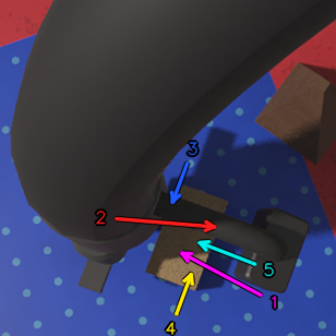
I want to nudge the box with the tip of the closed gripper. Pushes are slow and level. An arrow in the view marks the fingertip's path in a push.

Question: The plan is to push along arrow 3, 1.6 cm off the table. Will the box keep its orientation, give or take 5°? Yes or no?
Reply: No
